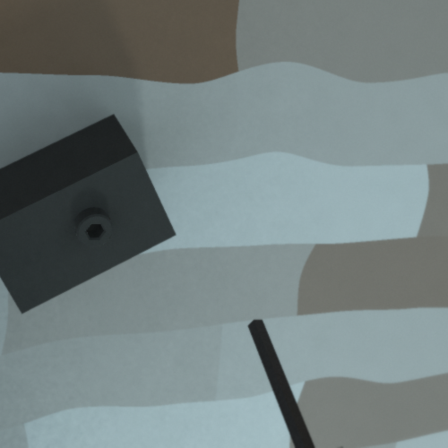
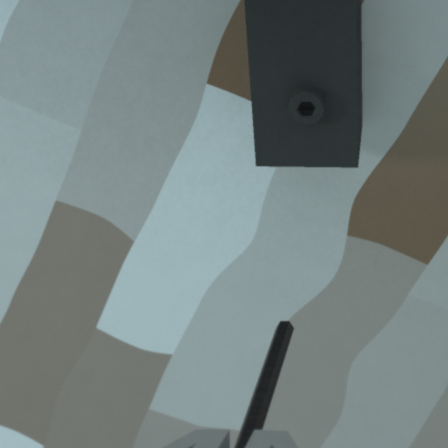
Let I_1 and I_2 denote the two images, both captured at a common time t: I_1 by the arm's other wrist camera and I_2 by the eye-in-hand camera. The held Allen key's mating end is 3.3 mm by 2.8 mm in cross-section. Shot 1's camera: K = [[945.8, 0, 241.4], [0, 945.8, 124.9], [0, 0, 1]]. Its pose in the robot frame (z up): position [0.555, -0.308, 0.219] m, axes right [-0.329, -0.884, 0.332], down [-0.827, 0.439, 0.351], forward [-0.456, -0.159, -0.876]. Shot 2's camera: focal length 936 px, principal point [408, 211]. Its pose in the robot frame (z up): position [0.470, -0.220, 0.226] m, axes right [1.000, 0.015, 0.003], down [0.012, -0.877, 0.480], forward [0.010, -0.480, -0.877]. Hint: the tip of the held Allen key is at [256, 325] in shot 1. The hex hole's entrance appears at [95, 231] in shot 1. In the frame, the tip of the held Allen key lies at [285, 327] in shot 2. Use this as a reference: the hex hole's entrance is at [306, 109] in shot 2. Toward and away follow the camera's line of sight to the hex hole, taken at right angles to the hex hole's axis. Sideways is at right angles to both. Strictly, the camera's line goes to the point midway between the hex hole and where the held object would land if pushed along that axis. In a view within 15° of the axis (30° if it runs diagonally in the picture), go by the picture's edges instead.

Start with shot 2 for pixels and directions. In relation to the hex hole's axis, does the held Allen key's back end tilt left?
yes

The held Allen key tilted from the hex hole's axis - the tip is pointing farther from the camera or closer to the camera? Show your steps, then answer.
If it were straight, the held Allen key would be seen about 36° from end-on
It's seen about 30° from end-on
Its back end leans 36 - 30 = 6° closer to the camera, so its tip points farther from the camera
Answer: farther

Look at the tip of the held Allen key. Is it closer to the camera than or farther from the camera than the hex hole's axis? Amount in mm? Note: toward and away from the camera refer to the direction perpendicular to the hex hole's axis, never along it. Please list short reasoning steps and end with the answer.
Shot 2: tip at [285, 327], hex hole at [306, 109]
Shot 1: tip at [256, 325], hex hole at [95, 231]
Let g be the gap along the axis, d the offset away from shot 2's camera, and s the offset to the right in shot 2
s ≈ 4.9 mm
In shot 2 it looks 39.4 mm out along the axis: 0.39 g + 0.92 d - 0.03 s = 39.4
In shot 1 it looks 26.6 mm out along the axis: 0.49 g + 0.15 d - 0.86 s = 26.6
Solving: g = 57.1 mm, d = 18.8 mm
Answer: 18.8 mm farther
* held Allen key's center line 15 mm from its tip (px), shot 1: [279, 382]
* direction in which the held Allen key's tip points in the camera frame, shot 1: [-0.24, -0.44, 0.87]
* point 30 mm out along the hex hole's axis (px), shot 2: [292, 167]
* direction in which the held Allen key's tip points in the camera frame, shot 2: [0.04, -0.37, 0.93]
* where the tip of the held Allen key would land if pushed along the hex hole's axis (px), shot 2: [312, 184]
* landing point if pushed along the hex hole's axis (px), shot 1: [169, 191]

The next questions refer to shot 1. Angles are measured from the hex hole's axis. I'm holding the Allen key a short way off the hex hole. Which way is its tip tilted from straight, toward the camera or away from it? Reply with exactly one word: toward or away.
toward
